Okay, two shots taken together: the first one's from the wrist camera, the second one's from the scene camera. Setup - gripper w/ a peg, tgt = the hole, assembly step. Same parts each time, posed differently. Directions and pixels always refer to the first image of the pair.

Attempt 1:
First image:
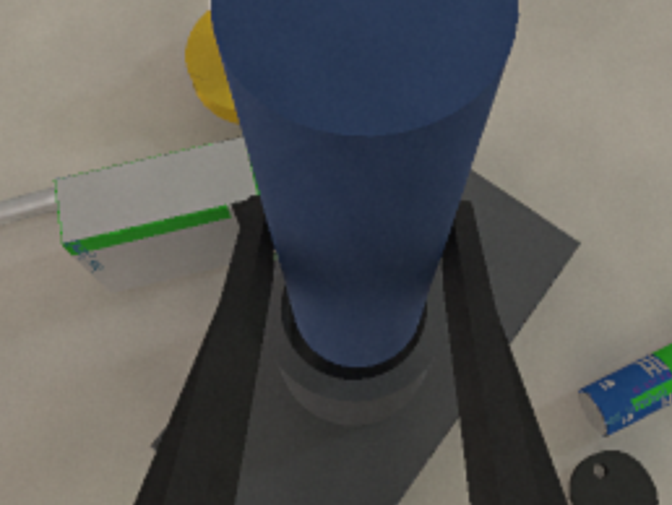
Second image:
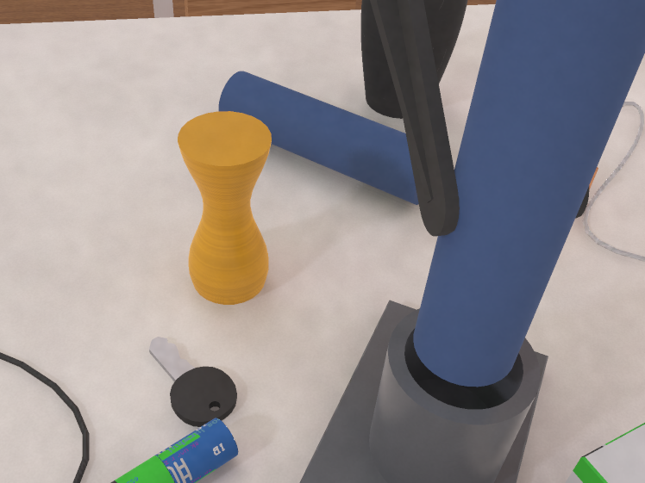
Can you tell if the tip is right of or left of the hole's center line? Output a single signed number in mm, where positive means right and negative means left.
0.8
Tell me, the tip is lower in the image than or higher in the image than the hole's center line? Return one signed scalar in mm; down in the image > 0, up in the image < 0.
0.8

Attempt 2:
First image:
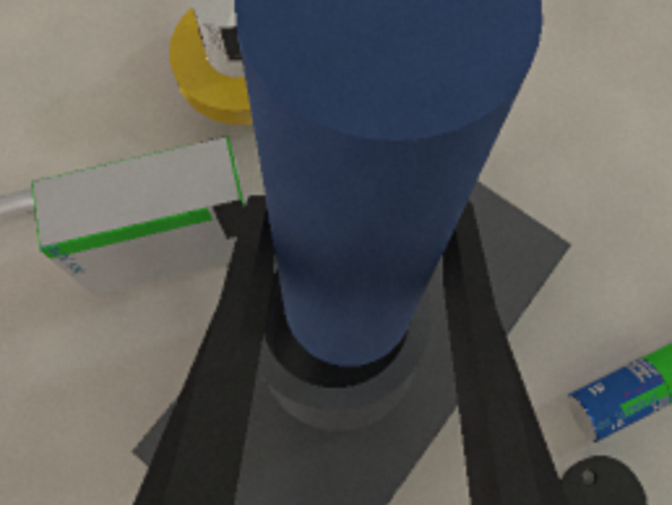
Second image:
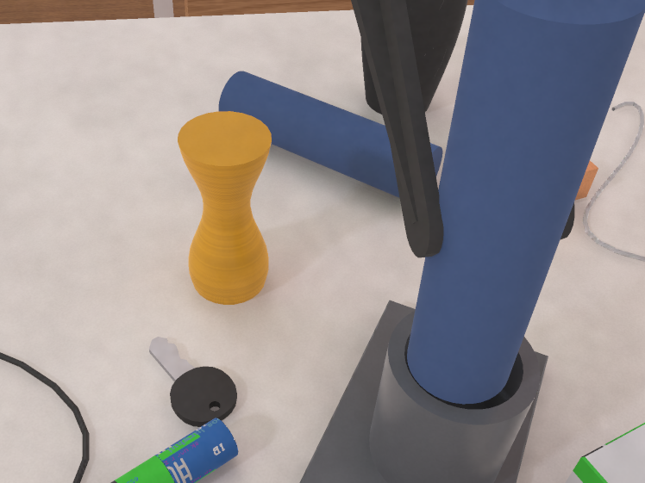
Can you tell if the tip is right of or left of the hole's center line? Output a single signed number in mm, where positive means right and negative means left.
3.0
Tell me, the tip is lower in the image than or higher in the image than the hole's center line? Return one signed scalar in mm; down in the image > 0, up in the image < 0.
-1.8

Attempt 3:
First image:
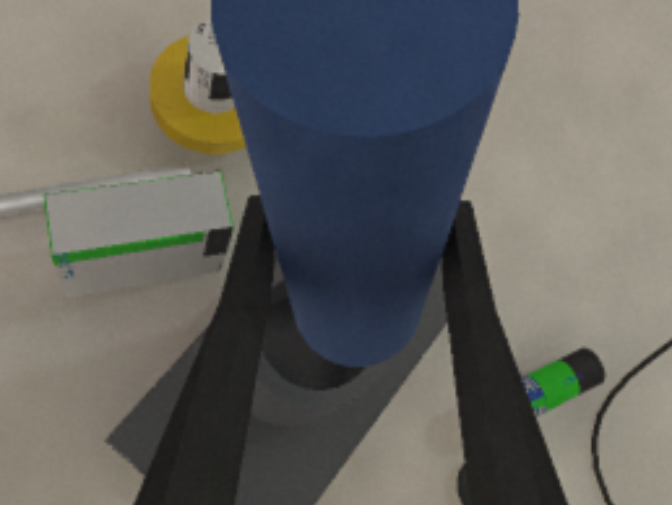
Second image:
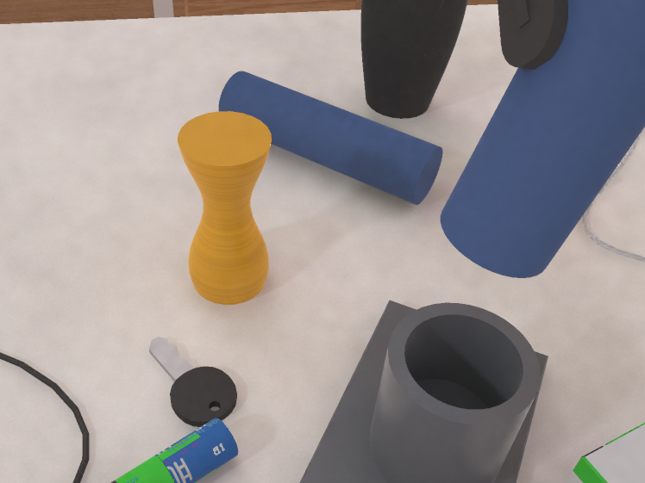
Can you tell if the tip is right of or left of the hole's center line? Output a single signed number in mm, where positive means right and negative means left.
-0.1
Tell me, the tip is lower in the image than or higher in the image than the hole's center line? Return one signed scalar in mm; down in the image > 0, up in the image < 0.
4.0
